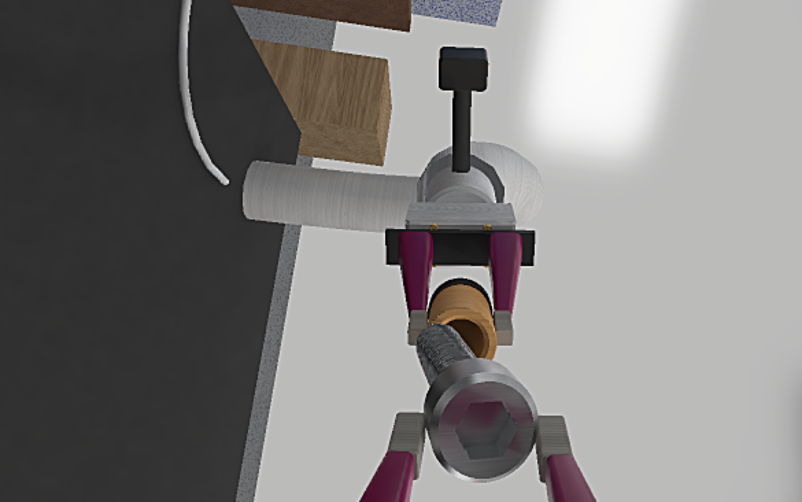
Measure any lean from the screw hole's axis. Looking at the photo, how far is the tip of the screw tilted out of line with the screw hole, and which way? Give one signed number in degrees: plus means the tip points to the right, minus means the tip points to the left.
-10°
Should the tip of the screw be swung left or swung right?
It should be swung right.
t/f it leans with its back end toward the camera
true
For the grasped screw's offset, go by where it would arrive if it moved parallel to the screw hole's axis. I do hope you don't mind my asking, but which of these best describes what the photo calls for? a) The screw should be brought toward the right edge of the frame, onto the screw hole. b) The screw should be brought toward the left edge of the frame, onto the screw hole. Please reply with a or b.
a
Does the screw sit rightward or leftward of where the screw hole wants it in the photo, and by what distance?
Leftward, 9.9 mm
